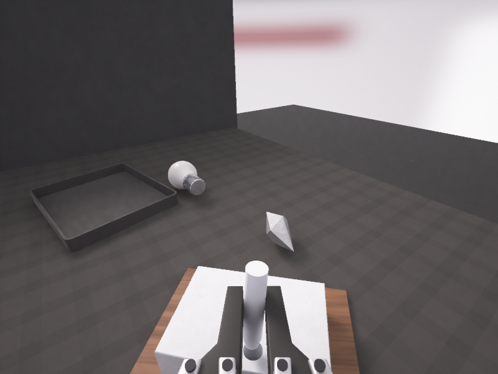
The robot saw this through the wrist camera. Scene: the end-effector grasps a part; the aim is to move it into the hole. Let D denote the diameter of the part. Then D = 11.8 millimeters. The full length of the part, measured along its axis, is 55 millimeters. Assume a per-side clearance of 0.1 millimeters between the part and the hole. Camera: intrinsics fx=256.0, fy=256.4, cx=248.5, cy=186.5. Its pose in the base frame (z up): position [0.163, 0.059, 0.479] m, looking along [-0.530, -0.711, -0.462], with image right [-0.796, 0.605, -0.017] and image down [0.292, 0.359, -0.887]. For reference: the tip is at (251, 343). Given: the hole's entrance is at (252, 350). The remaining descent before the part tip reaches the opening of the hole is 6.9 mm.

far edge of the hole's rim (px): (252, 340)
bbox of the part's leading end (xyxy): [244, 337, 258, 349]
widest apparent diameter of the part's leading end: 13 px
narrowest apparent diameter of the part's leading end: 13 px
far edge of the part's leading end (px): (251, 337)
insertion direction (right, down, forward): [0.02, 0.89, 0.46]
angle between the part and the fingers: 95°
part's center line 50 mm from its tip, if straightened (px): (250, 282)
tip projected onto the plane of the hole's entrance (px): (251, 350)
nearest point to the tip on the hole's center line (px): (252, 343)
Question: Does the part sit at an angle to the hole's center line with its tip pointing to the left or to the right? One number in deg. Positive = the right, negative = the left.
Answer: -4
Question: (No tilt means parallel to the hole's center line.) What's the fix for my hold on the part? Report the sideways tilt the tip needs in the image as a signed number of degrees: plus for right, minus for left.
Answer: 4°
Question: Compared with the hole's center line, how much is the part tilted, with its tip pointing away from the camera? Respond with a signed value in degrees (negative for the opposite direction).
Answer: -5
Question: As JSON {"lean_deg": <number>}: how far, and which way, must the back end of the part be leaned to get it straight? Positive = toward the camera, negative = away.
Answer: {"lean_deg": 5}
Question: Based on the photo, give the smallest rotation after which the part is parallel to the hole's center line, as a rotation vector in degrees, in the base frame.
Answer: [-2, 6, 0]
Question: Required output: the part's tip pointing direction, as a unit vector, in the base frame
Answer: [0.10, 0.03, -0.99]
